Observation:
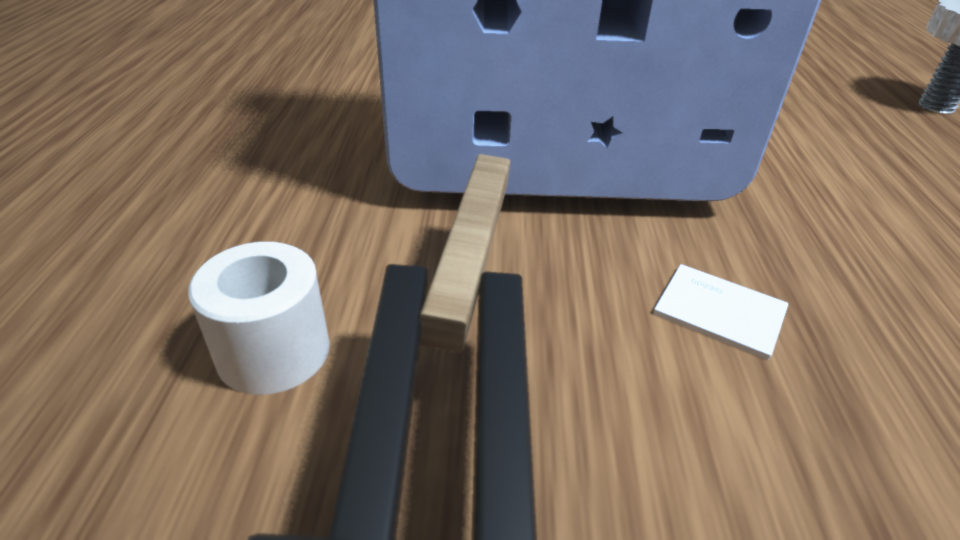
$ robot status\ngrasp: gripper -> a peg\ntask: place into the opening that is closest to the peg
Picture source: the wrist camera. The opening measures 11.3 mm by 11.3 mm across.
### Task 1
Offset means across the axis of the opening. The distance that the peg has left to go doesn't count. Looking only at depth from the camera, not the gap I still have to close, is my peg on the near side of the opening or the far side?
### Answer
It's on the far side.
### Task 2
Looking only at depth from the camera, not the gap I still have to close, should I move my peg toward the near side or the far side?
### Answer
Toward the near side.
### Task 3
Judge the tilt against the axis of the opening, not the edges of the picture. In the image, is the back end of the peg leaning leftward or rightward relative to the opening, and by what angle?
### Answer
Leftward, 9.0°
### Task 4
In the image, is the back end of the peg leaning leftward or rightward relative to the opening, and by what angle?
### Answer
Leftward, 9.0°
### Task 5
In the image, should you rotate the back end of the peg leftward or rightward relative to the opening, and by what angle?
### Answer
Rightward, 9.0°
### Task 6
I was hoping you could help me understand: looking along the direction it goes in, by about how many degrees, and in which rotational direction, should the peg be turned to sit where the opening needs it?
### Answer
3.5° counterclockwise
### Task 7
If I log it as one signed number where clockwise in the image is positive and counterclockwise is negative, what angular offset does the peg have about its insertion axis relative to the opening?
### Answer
3.5°
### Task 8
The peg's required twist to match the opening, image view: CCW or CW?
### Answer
CCW
